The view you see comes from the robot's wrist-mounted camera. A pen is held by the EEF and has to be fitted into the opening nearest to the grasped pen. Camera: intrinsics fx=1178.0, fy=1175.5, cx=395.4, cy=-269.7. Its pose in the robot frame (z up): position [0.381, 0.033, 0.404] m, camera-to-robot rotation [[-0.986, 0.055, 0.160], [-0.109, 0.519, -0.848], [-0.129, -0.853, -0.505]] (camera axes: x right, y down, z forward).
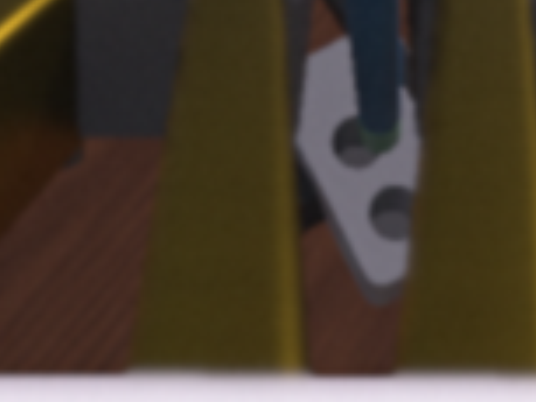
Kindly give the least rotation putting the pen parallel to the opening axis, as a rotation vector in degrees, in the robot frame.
[-1, -2, 1]

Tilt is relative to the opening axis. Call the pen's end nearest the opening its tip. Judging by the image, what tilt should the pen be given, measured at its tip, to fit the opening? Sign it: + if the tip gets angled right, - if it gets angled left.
-2°

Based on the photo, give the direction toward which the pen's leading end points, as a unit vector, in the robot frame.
[0.16, -0.39, -0.91]

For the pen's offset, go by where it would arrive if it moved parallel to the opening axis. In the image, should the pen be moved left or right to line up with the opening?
Left

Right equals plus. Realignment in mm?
-4.8 mm

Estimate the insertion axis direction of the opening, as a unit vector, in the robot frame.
[0.20, -0.41, -0.89]

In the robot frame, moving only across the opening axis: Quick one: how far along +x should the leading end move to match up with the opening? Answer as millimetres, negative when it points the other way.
4.7

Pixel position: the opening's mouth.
x=357, y=141

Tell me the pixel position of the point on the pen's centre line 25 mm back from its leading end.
x=378, y=96

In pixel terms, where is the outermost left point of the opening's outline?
x=331, y=141

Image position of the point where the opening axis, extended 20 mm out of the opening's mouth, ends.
x=358, y=116

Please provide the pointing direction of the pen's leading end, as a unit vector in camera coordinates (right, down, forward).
[0.01, 0.58, 0.82]

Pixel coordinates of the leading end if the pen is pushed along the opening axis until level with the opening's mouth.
x=379, y=145

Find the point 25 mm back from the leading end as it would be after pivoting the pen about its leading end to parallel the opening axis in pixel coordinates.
x=383, y=99
